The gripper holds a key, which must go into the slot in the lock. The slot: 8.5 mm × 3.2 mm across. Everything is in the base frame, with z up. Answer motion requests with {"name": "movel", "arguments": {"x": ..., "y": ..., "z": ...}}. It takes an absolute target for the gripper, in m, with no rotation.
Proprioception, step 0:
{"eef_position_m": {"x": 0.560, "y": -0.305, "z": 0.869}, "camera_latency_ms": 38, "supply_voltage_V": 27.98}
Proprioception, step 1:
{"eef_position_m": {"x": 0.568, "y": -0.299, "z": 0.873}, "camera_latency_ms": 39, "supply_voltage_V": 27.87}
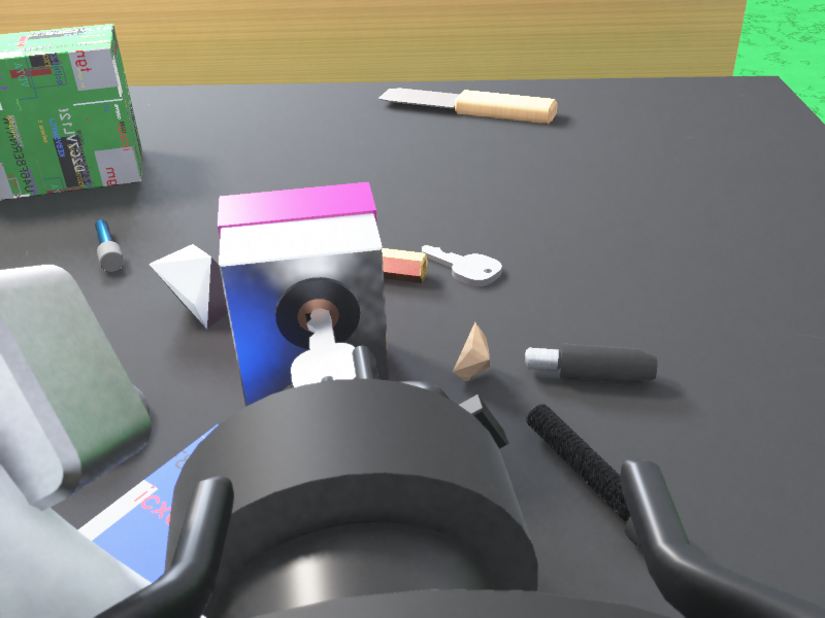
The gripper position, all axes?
{"x": 0.568, "y": -0.299, "z": 0.873}
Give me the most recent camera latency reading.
39 ms
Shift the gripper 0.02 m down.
{"name": "movel", "arguments": {"x": 0.568, "y": -0.299, "z": 0.853}}
